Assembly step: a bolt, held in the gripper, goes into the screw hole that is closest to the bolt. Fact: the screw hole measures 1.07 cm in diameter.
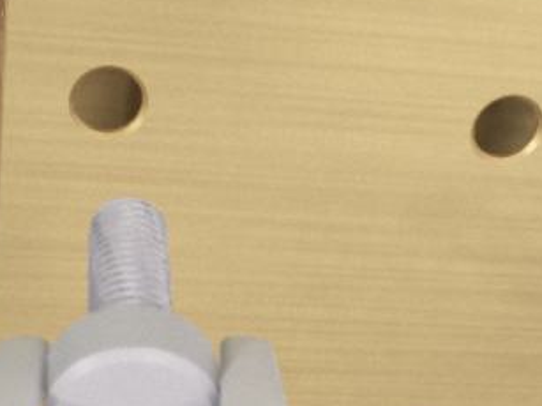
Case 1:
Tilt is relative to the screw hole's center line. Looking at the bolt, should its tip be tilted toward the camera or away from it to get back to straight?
away
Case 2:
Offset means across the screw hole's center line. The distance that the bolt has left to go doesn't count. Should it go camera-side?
No.
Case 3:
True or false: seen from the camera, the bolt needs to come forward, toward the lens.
False
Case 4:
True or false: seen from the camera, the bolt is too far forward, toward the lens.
True
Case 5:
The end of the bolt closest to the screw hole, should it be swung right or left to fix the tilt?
It should be swung left.
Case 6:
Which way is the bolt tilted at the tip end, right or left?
Right
